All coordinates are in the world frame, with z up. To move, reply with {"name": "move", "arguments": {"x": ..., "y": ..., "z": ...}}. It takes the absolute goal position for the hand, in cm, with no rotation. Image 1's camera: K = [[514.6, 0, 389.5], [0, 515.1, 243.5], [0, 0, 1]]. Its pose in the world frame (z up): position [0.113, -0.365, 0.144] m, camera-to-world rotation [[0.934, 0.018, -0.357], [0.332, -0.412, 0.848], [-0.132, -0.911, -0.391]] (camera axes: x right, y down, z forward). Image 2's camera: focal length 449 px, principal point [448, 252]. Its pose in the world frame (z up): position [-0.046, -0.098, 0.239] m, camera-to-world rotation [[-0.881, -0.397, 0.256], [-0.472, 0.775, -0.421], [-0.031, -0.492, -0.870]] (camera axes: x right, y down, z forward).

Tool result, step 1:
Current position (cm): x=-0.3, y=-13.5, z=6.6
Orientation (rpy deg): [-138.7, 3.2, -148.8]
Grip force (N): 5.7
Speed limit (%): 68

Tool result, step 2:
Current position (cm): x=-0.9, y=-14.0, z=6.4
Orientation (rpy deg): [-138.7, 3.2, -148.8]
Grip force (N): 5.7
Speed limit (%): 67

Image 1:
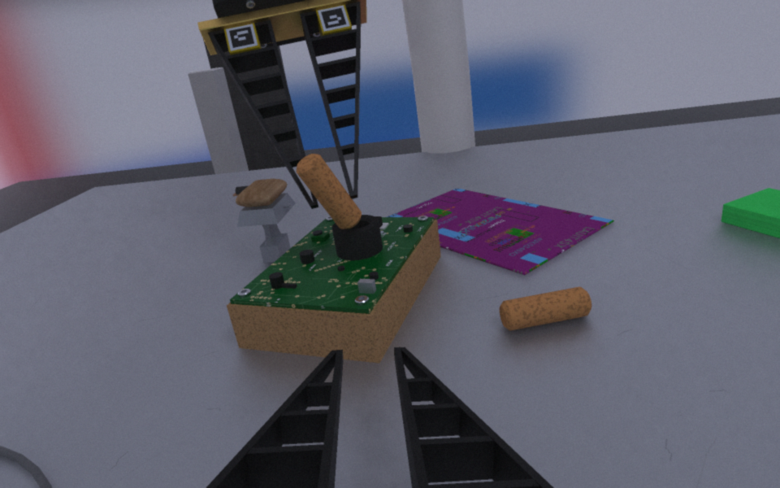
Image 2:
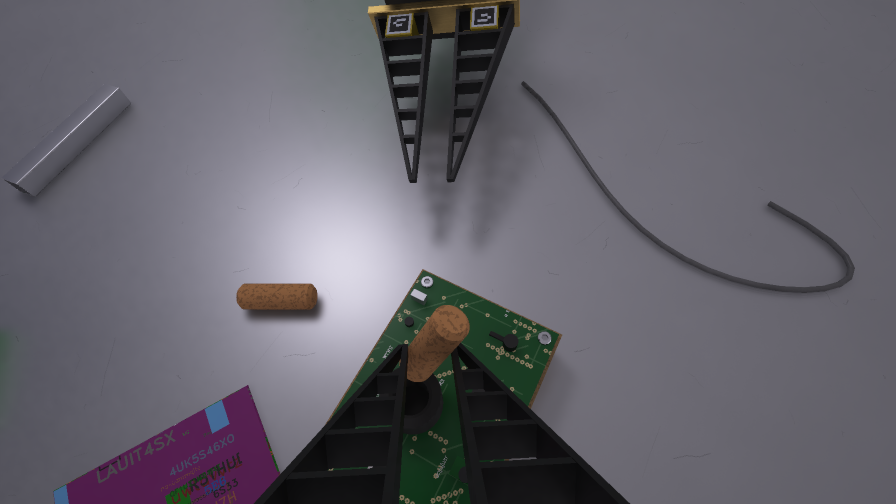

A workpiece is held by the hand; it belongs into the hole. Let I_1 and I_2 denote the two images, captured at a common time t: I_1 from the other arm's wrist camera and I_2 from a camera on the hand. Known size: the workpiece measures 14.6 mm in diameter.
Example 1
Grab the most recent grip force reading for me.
5.7 N

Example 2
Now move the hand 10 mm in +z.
{"name": "move", "arguments": {"x": -0.9, "y": -14.0, "z": 7.4}}

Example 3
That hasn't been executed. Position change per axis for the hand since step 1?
x=-0.6, y=-0.5, z=-0.2
